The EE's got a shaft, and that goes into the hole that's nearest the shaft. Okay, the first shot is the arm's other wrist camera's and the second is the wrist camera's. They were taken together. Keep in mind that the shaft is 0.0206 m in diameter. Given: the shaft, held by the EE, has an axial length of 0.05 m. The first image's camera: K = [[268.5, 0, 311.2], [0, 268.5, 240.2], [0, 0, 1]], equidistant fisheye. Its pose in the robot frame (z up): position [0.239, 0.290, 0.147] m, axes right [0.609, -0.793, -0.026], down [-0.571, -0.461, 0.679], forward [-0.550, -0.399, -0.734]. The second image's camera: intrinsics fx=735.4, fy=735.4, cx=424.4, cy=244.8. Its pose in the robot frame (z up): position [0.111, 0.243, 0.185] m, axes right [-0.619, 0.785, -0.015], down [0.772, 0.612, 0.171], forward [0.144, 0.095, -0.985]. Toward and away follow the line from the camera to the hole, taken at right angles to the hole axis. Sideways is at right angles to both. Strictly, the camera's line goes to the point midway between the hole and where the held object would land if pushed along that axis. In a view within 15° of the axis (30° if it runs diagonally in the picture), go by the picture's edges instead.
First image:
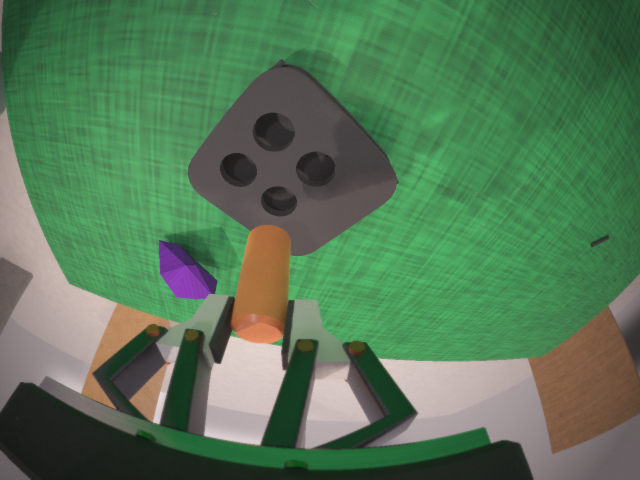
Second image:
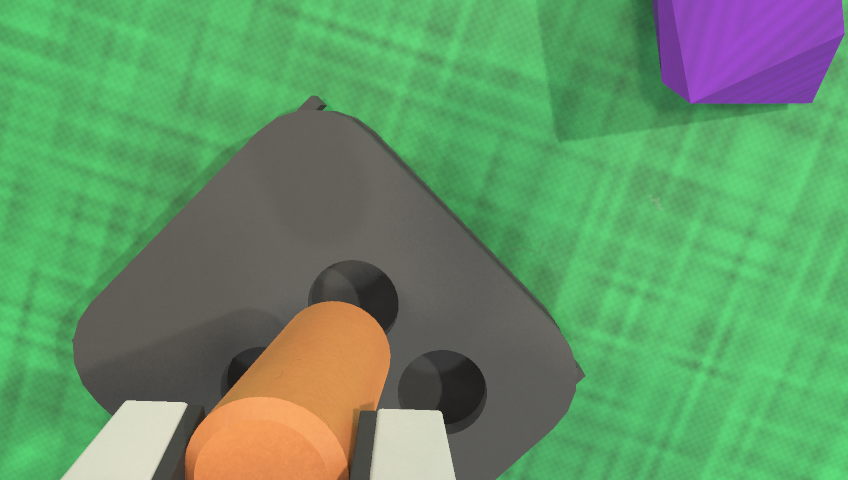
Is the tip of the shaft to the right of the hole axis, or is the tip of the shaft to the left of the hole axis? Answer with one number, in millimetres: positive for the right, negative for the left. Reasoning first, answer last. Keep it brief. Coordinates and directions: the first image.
Leading end at (269, 238), hole at (278, 202)
Gap along the axis ≈ 32.1 mm
Pushed straight in, it lands at (277, 200)
Its miss has a component of 1.2 px to the left
Scale that way ≈ 1.75 px/mm
Offset = 1.2 / 1.75 = 0.7 mm
So: -0.7
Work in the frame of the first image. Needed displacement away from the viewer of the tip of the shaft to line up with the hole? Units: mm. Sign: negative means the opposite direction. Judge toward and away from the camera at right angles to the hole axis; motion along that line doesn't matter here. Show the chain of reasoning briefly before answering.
The first image: leading end at (269, 238), hole at (278, 202)
The second image: leading end at (336, 351), hole at (353, 304)
Let g be the gap along the axis, d the offset away from the first image's camera, and s the offset to the right in the first image
s ≈ -0.7 mm
In the first image it looks 18.1 mm out along the axis: 0.58 g + 0.81 d = 18.1
In the second image it looks 9.2 mm out along the axis: 0.27 g - 0.95 d + 0.15 s = 9.2
Solving: g = 32.1 mm, d = -0.7 mm
So: 0.7
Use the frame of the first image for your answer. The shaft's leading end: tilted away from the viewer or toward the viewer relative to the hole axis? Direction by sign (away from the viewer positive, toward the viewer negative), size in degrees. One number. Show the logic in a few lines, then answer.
If it were straight, the shaft would be seen about 44° from end-on
It's seen about 43° from end-on
Its rear end leans 44 - 43 = 1° toward the viewer, so its leading end points away from the viewer
So: 1
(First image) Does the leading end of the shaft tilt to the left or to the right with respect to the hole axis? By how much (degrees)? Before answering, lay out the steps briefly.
Leading end at (269, 238)
50 mm back along its center line: (258, 333)
If it were straight, that would be at (251, 333)
The difference has a component of 6.3 px to the right
At about 2.79 px/mm, that's 6.3 / 2.79 = 2.3 mm
Its rear end leans asin(2.3 / 50) = 3° that way, so its leading end points to the left
So: Left, 3°
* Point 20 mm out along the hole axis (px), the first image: (274, 224)
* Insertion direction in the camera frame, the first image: [0.03, -0.68, 0.73]
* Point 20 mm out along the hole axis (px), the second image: (342, 329)
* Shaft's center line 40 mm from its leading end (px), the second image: (282, 446)
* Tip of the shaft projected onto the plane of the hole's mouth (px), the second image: (355, 308)
